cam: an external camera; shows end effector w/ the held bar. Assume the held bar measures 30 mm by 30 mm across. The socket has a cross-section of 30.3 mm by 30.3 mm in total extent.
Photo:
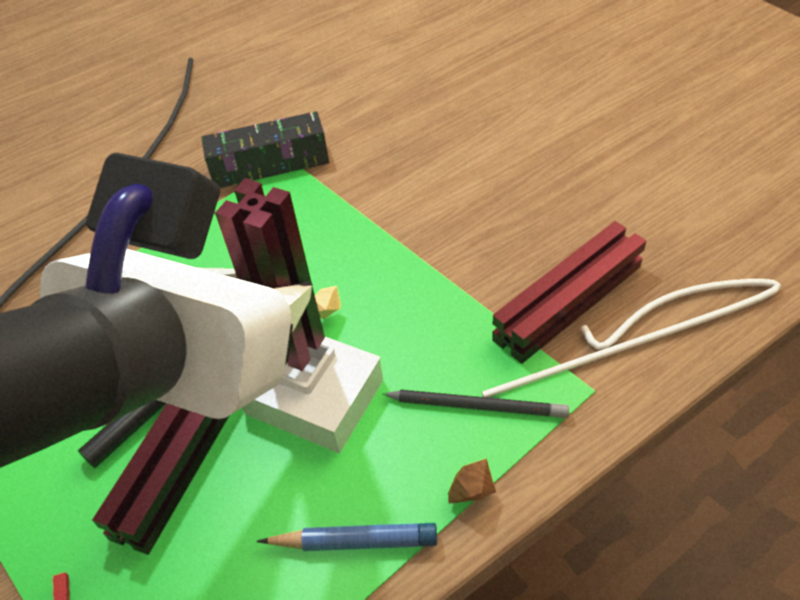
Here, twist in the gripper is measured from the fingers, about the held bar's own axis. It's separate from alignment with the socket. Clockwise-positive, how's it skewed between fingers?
+4.6°
